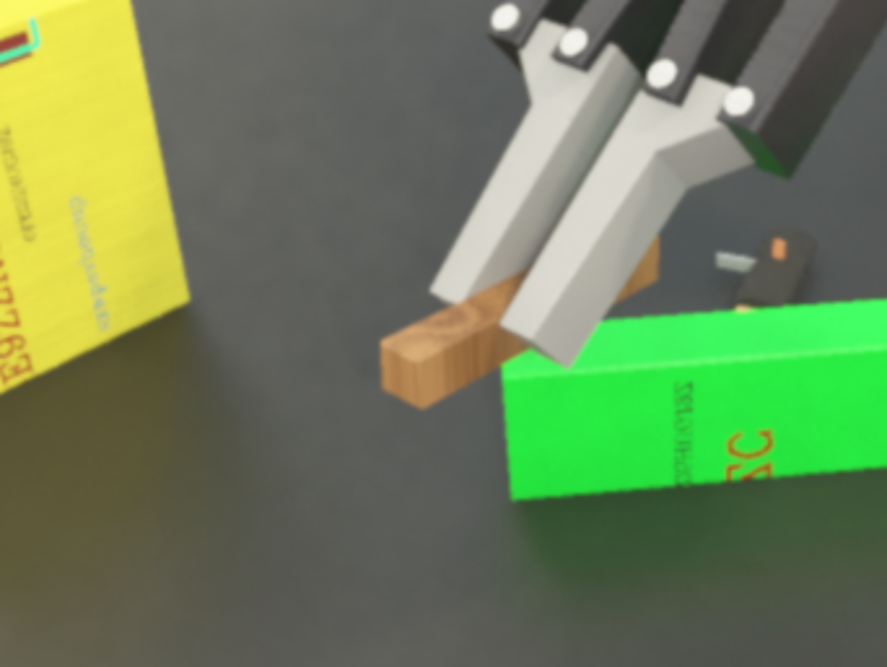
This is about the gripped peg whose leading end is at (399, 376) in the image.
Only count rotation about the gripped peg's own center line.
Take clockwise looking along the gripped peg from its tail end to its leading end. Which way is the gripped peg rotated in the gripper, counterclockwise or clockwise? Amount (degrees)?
0°
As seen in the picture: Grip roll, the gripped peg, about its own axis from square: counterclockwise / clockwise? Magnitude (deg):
0°
